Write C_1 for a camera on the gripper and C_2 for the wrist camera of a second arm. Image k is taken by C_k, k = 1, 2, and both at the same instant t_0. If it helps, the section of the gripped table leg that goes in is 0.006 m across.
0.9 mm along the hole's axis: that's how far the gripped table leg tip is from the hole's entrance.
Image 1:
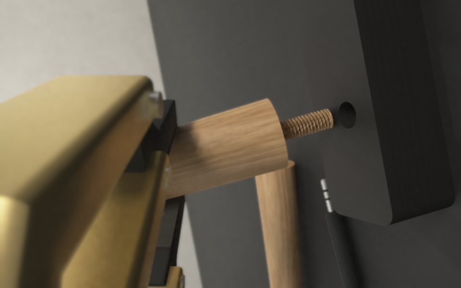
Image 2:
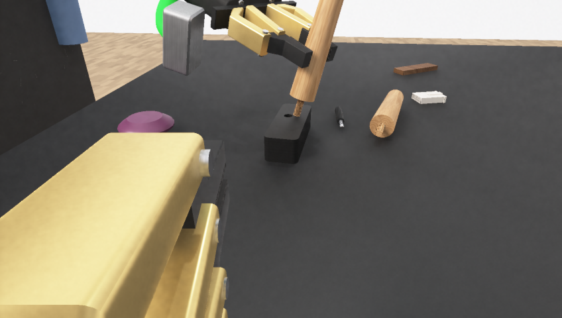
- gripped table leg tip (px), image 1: (329, 118)
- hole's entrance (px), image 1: (347, 115)
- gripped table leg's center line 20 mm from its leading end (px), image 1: (263, 136)
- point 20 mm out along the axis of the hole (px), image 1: (280, 126)
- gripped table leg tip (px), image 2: (296, 115)
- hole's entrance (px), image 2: (288, 115)
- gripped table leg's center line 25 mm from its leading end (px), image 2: (305, 86)
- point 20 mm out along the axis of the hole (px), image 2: (288, 92)
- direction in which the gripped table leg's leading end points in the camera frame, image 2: [-0.26, 0.87, 0.42]
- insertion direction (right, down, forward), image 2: [0.00, 0.88, 0.48]
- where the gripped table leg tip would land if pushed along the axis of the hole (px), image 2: (296, 116)
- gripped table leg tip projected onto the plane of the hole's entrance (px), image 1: (331, 117)

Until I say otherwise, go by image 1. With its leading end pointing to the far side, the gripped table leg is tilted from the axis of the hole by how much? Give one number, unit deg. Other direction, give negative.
-14.3

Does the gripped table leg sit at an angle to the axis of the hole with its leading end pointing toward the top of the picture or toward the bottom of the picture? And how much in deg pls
6.0° up

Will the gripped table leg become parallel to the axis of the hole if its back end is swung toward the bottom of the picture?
no

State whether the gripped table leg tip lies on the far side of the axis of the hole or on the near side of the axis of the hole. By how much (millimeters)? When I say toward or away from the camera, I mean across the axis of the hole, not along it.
7.0 mm to the far side

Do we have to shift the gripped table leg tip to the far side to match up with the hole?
no

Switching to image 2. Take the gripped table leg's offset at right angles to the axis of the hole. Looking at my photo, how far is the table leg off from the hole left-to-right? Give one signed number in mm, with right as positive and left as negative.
+6.9 mm

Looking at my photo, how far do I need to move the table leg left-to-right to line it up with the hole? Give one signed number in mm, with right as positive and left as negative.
-6.9 mm

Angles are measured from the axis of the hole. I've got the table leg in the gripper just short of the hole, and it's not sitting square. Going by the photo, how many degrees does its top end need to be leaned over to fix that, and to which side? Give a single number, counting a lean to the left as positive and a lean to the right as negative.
15.1°

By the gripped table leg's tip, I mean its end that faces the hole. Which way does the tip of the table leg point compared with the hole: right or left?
Left
